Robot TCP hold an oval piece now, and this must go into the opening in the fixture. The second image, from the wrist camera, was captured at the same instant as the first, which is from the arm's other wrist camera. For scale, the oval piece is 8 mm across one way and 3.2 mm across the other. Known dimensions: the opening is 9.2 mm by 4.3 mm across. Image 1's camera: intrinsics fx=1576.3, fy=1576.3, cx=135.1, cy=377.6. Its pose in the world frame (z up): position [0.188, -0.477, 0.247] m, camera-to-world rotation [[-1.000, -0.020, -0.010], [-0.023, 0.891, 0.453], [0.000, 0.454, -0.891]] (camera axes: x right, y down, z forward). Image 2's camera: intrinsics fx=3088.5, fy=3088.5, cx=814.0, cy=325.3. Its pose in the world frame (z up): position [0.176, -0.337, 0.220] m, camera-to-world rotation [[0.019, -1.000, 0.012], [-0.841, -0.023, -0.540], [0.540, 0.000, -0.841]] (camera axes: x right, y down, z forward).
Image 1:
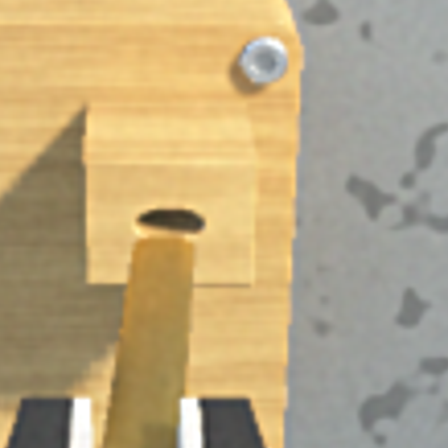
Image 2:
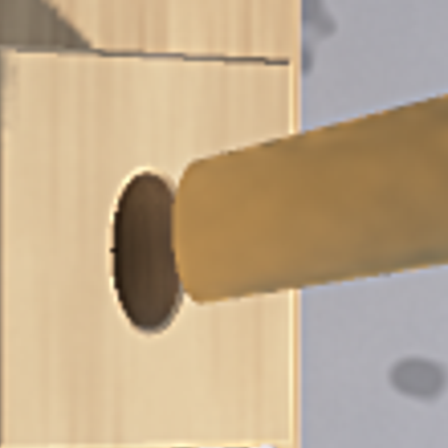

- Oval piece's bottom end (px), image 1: (164, 246)
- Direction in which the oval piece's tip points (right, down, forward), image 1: [0.06, -0.44, 0.89]
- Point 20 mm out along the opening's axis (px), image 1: (172, 284)
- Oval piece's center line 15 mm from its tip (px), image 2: (311, 208)
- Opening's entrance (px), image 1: (169, 224)
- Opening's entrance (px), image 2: (149, 250)
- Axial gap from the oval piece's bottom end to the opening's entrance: 8 mm
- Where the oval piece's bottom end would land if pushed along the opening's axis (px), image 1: (163, 224)

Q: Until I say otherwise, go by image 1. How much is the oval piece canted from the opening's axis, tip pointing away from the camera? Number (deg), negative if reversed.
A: 1
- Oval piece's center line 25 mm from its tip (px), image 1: (155, 326)
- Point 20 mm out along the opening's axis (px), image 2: (287, 242)
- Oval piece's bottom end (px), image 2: (198, 232)
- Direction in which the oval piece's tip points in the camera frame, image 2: [-0.55, 0.06, 0.83]
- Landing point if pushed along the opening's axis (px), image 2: (148, 235)
